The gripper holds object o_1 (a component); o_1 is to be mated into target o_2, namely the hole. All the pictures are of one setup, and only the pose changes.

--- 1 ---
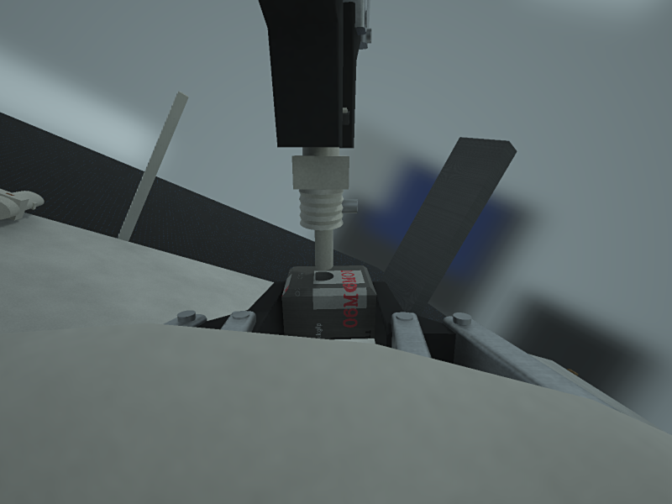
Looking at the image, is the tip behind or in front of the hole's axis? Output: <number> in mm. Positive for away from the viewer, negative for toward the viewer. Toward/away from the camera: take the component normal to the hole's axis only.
0.0

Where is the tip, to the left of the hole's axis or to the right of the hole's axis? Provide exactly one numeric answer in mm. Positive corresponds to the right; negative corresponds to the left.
0.0

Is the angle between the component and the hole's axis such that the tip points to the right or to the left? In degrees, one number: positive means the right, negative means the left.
-0.5

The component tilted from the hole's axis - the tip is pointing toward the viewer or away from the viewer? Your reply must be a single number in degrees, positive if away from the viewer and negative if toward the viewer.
-0.3
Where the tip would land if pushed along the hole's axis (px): (322, 276)

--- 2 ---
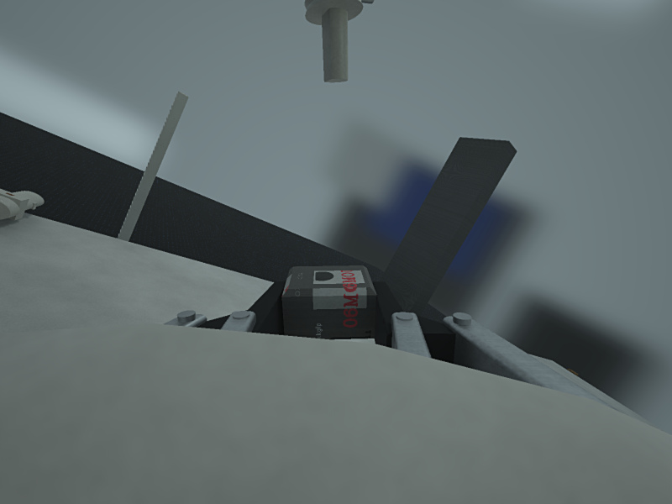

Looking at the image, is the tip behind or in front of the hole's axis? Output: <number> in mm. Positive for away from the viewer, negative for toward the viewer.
+0.2

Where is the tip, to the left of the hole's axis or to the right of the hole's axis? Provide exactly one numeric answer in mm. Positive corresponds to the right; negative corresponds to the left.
+5.0

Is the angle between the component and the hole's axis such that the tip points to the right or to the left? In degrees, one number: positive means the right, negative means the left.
+1.7

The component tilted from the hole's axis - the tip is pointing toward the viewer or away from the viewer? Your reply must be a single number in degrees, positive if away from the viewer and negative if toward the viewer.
+4.0
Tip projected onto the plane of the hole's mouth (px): (335, 275)

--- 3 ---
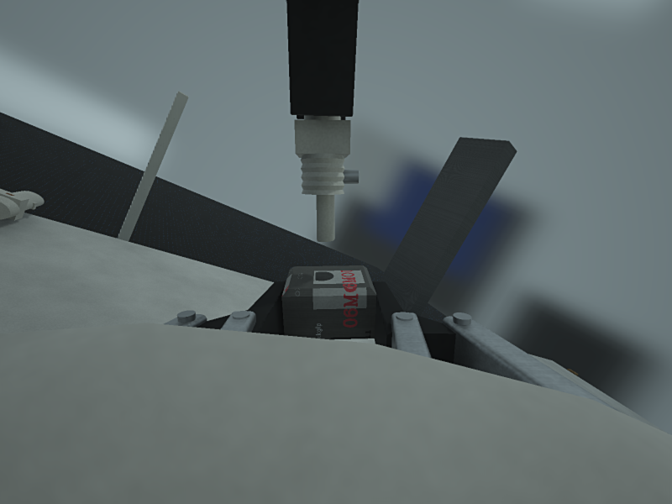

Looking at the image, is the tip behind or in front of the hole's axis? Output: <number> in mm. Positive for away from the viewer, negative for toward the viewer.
+2.2

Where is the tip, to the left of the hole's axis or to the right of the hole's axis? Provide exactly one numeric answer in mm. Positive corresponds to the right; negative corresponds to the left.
+0.7

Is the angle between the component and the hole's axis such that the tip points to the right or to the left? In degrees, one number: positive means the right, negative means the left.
-0.4

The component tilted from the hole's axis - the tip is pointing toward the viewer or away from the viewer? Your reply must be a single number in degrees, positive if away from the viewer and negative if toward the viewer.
-5.3
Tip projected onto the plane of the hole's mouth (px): (323, 273)

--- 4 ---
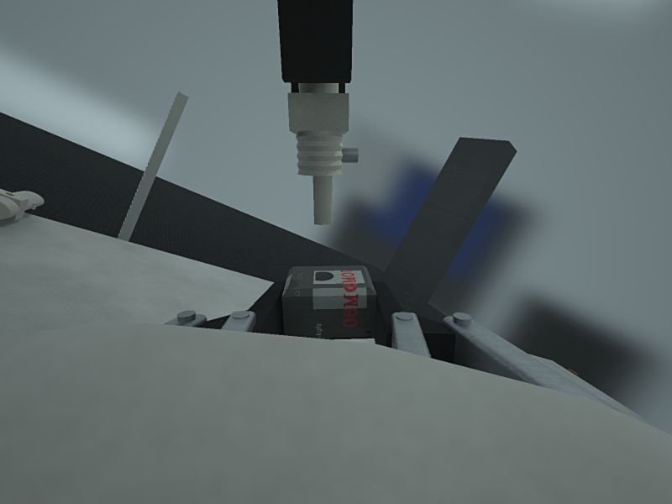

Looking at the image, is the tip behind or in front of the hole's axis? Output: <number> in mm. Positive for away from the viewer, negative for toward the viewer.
0.0

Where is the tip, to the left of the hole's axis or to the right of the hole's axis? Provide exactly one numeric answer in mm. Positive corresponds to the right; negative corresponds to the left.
0.0

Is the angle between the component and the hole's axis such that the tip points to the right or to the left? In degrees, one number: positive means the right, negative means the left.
0.0

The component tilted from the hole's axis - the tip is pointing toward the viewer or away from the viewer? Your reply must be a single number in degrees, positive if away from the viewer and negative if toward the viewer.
0.0
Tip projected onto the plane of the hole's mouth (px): (322, 276)

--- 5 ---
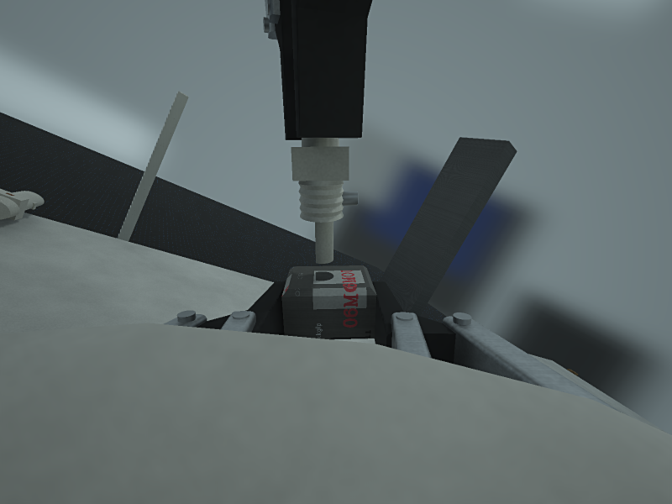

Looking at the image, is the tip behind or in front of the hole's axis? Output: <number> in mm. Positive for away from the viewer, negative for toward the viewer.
0.0

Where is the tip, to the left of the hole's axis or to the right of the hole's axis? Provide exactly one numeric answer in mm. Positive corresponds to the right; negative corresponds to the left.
+0.3

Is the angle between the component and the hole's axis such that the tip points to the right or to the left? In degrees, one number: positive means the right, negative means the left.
0.0

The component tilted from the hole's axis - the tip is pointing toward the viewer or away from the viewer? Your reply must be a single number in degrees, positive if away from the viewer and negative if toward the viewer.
0.0
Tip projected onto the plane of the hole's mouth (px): (322, 276)

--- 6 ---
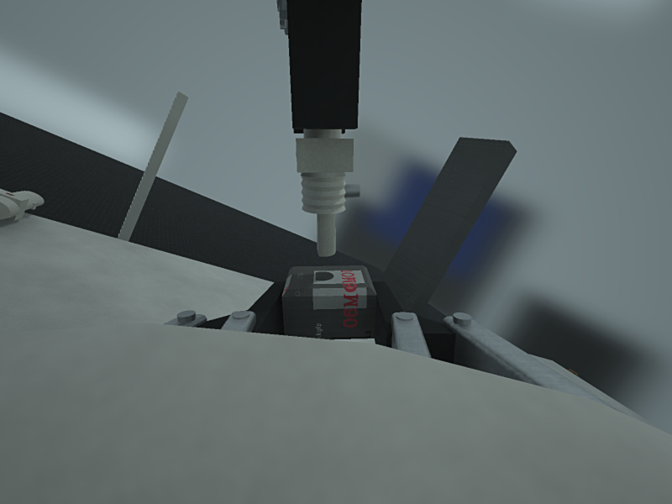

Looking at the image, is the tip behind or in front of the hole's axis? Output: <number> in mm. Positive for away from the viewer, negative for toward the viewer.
+0.9

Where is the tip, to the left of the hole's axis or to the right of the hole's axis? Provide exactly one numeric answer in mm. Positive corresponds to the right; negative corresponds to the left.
+1.0

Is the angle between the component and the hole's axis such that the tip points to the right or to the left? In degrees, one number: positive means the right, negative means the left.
0.0

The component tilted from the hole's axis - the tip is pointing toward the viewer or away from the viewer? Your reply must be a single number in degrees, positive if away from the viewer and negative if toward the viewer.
0.0
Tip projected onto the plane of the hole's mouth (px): (324, 275)

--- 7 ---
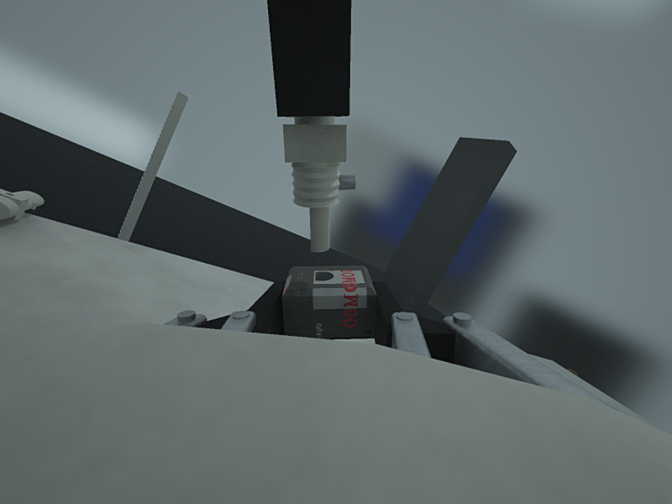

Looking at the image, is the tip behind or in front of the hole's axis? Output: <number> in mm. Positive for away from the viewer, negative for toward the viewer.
-4.5

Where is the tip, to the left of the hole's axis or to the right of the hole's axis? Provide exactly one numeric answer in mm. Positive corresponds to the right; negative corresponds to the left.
-1.3

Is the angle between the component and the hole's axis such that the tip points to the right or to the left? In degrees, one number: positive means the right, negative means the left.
+0.1

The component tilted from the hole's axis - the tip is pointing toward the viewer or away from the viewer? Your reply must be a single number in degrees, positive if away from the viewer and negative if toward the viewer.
+2.4
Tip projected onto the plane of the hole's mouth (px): (318, 281)

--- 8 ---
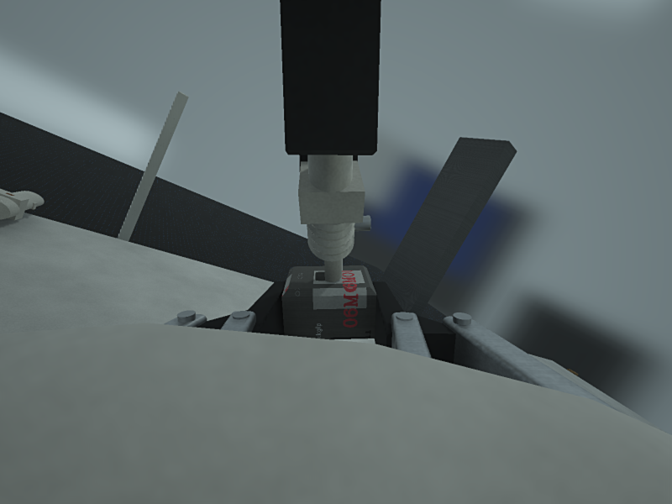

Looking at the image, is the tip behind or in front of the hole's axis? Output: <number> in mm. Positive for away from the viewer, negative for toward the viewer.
-2.4

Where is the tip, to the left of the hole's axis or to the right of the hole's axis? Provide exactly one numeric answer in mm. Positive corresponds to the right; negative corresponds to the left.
+3.4

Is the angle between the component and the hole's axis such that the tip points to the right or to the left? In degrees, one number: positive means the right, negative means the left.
+0.4

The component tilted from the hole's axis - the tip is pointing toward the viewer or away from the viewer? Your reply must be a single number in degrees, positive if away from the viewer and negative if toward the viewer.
+21.8
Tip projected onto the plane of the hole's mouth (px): (331, 278)
